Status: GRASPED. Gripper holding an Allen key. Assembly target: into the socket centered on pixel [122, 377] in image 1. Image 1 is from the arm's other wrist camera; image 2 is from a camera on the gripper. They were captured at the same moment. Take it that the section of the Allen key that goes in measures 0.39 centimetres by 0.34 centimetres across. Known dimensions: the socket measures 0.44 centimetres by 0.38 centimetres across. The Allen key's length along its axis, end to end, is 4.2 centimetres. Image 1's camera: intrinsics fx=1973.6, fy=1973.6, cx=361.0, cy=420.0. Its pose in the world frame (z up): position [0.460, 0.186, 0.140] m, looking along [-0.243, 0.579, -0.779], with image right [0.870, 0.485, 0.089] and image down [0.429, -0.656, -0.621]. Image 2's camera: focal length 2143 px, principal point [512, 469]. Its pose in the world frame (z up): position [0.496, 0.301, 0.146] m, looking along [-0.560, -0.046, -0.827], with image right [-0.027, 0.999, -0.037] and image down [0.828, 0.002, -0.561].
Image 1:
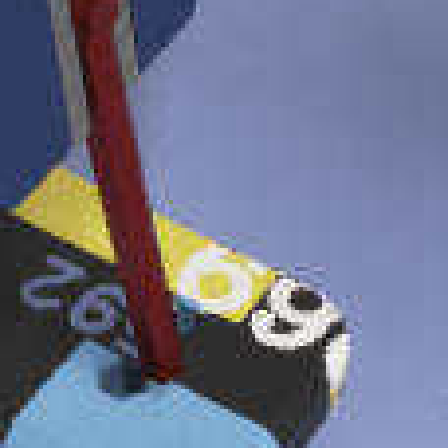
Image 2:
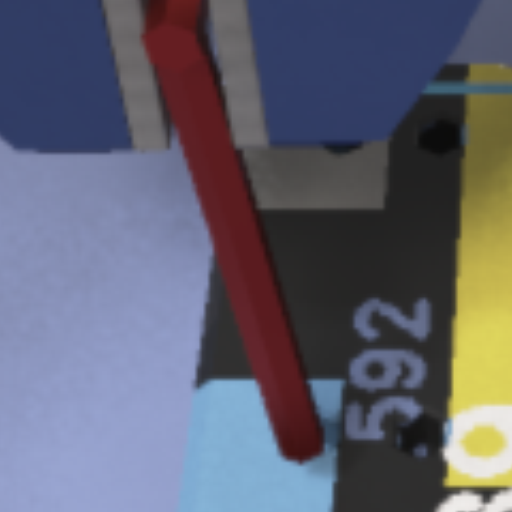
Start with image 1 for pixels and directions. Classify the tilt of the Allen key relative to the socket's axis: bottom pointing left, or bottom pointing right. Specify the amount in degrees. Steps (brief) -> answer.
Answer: Bottom at [163, 369]
30 mm back along its center line: [105, 113]
If it were straight, that would be at [168, 106]
The difference has a component of 62.6 px left
At about 13.79 px/mm, that's 62.6 / 13.79 = 4.5 mm
Its back end leans asin(4.5 / 30) = 9° that way, so its bottom points right
=> 9° right
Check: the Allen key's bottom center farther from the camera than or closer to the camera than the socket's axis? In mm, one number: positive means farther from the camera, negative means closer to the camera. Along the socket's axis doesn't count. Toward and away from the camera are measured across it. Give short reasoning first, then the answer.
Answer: Image 1: bottom at [163, 369], socket at [122, 377]
Image 2: bottom at [303, 448], socket at [313, 431]
Let g be the gap along the axis, d the offset away from image 1's camera, and s the offset to the right in image 1
s ≈ 3.6 mm
In image 1 it looks 0.6 mm out along the axis: 0.64 g + 0.77 d - 0.01 s = 0.6
In image 2 it looks -1.0 mm across the axis (right is positive): 0.94 d + 0.33 s = -1.0
Solving: g = 3.8 mm, d = -2.3 mm
=> -2.3
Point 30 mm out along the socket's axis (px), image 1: [120, 122]
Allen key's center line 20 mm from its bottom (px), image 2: [246, 260]
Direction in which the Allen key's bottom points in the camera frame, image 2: [0.13, 0.65, 0.75]
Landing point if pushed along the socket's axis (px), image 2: [309, 475]
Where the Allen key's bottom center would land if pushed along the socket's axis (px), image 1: [163, 397]
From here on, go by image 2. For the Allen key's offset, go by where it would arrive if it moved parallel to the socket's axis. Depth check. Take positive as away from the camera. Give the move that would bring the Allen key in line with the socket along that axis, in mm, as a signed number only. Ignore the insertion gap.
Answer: +4.1
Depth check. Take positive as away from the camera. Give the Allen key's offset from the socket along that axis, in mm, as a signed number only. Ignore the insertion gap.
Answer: -4.1
